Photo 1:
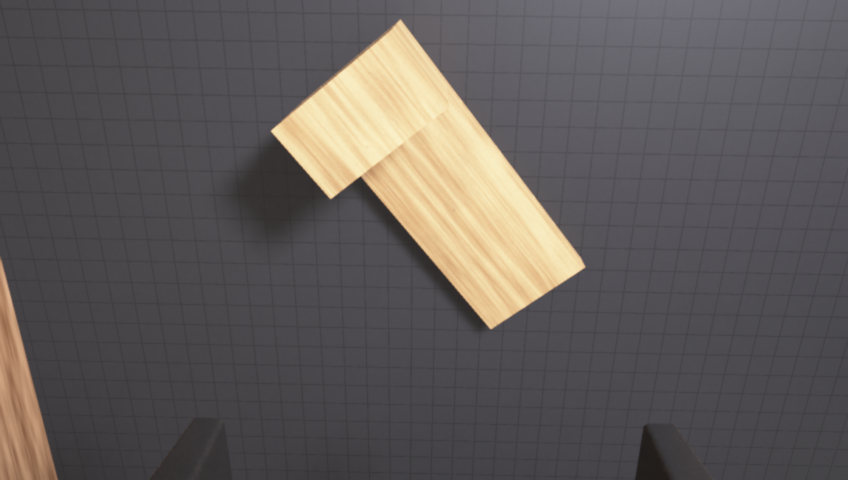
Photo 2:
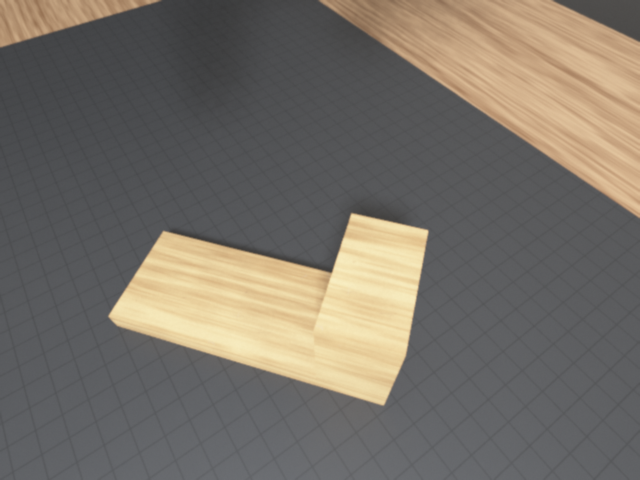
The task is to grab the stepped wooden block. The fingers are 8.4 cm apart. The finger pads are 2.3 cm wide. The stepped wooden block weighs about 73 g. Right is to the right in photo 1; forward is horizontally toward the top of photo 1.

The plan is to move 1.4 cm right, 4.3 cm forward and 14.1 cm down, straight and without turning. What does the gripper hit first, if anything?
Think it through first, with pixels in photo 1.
Path of the gripper's tip: [432, 466] to [470, 120]
Height above the table: 14.9 cm to 0.9 cm
After 9.8 cm, a finger hits the stepped wooden block at [327, 158].
Answer: The stepped wooden block
